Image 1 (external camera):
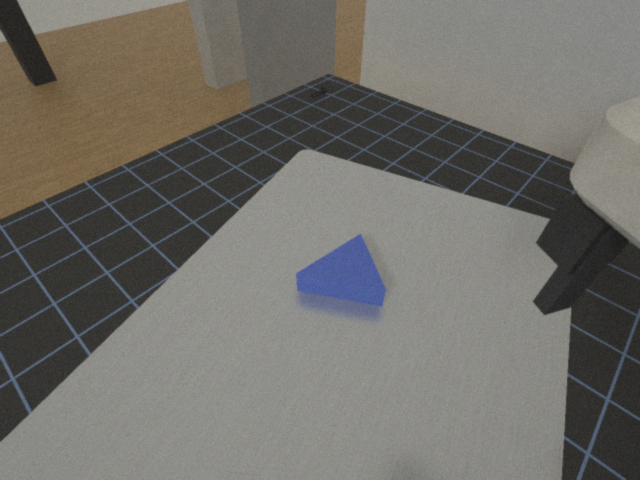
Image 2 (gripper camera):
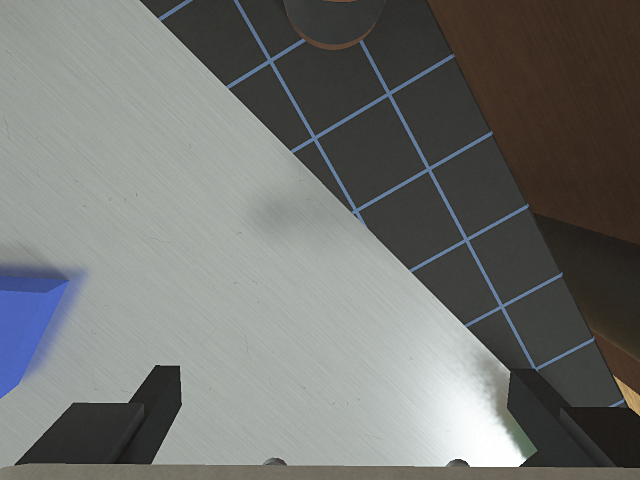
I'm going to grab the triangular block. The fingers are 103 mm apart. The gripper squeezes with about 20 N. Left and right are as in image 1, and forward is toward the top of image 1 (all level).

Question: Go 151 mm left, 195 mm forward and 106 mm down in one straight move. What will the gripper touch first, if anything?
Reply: Nothing
